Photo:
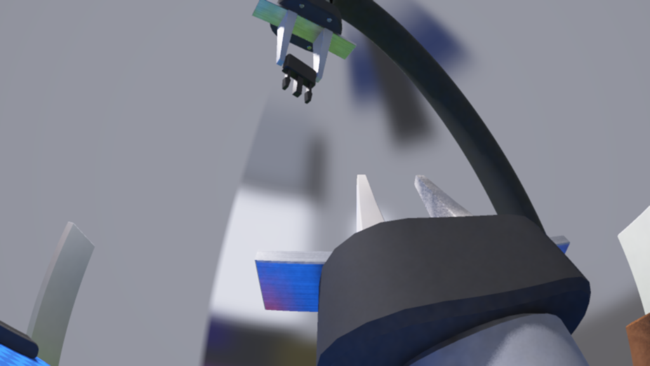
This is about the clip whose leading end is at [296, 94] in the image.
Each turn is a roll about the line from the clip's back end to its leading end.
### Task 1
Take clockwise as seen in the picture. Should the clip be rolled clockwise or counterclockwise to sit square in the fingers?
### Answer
Counterclockwise
